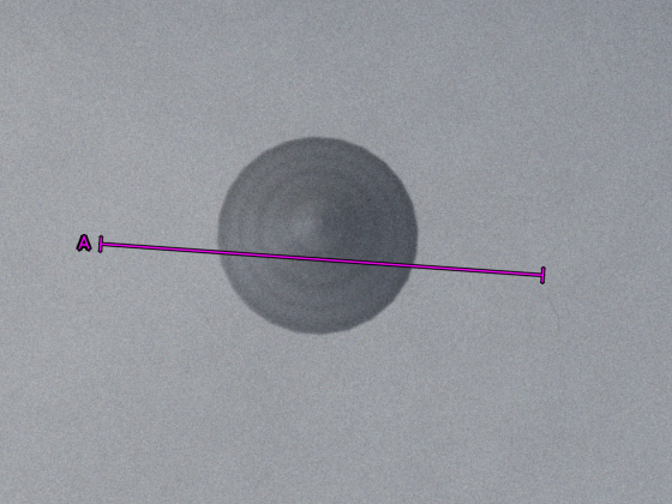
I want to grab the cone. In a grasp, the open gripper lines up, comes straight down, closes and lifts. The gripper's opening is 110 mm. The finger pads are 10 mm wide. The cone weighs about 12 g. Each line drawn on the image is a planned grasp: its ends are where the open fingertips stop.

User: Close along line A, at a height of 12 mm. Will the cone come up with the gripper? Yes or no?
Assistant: No
